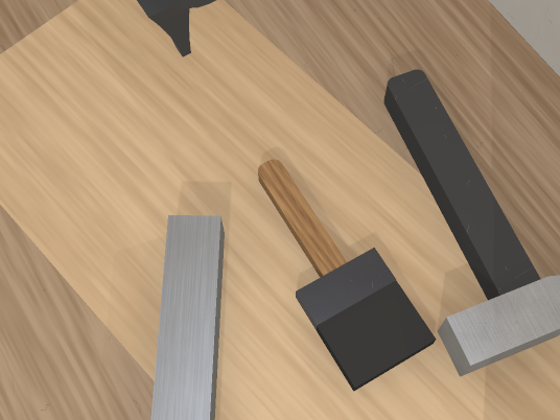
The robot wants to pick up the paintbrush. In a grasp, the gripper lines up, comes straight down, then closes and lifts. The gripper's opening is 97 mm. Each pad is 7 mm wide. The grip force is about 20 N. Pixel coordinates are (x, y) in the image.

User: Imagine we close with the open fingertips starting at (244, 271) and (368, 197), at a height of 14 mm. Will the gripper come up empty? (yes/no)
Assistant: yes
